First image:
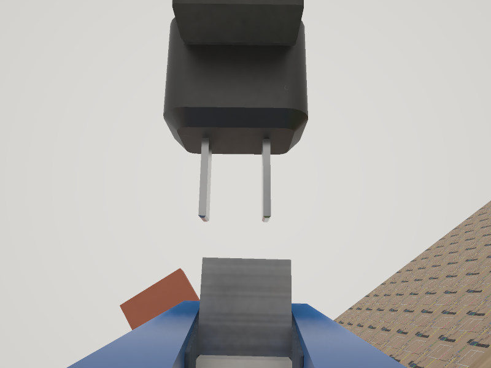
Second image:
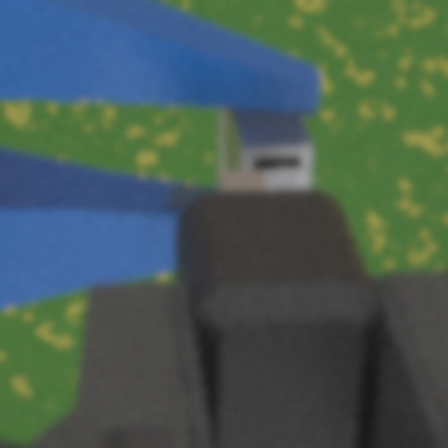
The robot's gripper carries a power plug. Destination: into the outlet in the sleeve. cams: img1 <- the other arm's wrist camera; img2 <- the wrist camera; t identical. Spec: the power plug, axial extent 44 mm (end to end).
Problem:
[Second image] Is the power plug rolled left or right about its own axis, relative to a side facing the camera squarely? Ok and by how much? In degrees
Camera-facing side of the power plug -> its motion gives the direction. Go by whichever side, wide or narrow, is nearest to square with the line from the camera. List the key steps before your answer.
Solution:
Across its leading end, its midline runs from (216, 215) to (261, 213)
Square to the camera, that would run from (216, 220) to (260, 209)
So it's rolled about 14° right
Answer: 14 deg right
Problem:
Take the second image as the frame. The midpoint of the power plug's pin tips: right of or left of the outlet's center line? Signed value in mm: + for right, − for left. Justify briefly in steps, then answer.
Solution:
Leading end at (238, 214), outlet at (275, 201)
Gap along the axis ≈ 7.5 mm
Pushed straight in, it lands at (231, 188)
Its miss has a component of 38.5 px left
Scale that way ≈ 6.95 px/mm
Offset = 38.5 / 6.95 = 5.5 mm
Answer: -5.5
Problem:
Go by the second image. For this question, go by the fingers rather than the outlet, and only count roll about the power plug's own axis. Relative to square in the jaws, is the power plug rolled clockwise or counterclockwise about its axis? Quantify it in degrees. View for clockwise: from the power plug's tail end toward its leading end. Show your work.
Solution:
Across its leading end, its midline runs from (216, 215) to (261, 213)
Square in the fingers, that would run from (216, 215) to (261, 213)
So it's rolled about 0°
Answer: 0 deg
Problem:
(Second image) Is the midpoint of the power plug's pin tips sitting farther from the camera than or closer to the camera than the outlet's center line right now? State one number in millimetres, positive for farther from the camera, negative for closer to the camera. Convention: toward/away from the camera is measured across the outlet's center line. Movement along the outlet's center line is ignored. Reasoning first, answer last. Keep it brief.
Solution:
The second image: leading end at (238, 214), outlet at (275, 201)
The first image: leading end at (235, 220), outlet at (246, 259)
Let g be the gap along the axis, d the offset away from the second image's camera, and s the offset to the right in the second image
s ≈ -5.5 mm
In the second image it looks 0.1 mm out along the axis: 0.53 g + 0.85 d + 0.02 s = 0.1
In the first image it looks 7.9 mm out along the axis: 1.0 g - 0.02 d - 0.05 s = 7.9
Solving: g = 7.5 mm, d = -4.5 mm
Answer: -4.5
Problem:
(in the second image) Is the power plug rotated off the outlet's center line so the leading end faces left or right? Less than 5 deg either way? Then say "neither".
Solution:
neither
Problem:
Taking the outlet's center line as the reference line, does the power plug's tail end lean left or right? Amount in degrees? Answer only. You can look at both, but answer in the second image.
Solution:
1 deg left
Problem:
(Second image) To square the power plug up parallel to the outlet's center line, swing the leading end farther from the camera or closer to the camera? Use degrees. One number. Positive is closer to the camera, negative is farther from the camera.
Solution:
1
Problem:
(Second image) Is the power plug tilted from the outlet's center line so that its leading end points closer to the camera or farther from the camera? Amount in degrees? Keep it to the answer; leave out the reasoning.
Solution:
1 deg farther
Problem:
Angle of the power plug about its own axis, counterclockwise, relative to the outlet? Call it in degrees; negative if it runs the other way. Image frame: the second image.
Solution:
0
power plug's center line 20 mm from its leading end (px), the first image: (236, 129)
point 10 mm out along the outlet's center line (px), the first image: (248, 214)
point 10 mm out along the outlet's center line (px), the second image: (287, 237)
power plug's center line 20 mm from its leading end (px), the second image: (258, 292)
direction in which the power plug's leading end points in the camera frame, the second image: [-0.03, -0.47, 0.88]
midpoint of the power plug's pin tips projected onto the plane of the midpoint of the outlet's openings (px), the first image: (233, 257)
